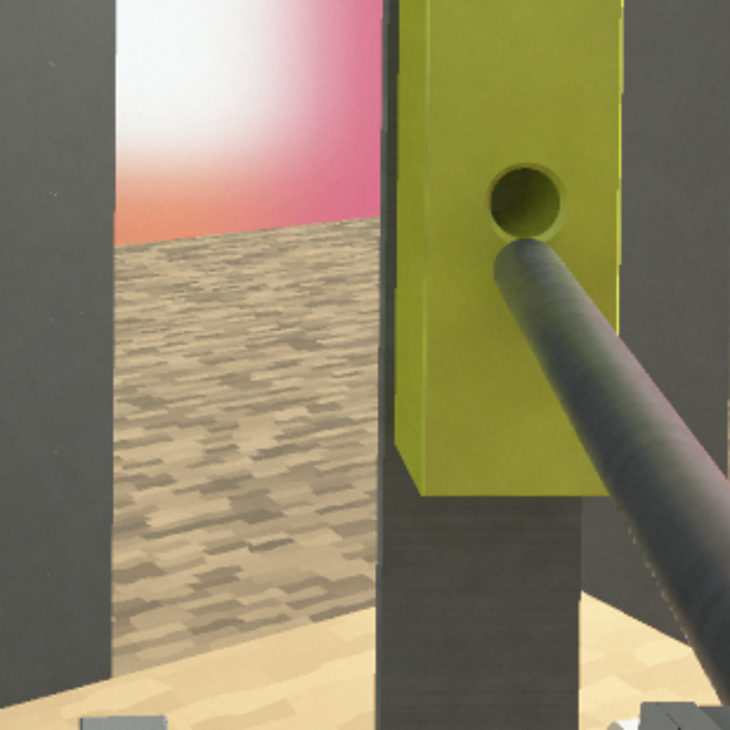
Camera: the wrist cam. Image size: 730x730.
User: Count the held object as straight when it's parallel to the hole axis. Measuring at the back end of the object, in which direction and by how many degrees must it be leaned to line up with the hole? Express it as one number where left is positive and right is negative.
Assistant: -6°
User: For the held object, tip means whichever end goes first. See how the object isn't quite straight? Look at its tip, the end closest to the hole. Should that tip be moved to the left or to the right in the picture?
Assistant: Left
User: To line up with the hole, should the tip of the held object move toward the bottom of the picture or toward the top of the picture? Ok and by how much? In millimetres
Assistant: 8.7 mm up
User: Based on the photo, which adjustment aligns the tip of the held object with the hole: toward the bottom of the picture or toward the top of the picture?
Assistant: Up
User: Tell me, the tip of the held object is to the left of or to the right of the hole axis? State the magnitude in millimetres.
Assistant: 0.0 mm
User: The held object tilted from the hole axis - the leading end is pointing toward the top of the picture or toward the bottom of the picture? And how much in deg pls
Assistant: 1° up
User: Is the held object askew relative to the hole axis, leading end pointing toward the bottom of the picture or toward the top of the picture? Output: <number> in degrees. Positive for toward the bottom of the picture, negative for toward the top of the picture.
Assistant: -1
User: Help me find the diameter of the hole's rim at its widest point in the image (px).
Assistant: 71
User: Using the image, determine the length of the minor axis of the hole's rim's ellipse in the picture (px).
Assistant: 70
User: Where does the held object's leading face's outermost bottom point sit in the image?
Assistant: [527, 305]
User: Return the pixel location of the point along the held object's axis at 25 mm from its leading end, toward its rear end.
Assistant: [560, 324]
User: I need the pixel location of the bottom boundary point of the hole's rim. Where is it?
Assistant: [526, 239]
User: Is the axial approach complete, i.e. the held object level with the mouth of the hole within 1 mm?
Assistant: Yes
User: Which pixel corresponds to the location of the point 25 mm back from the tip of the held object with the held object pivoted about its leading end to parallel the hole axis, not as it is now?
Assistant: [582, 320]
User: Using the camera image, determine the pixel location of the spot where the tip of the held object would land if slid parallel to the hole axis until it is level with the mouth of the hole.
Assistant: [526, 270]
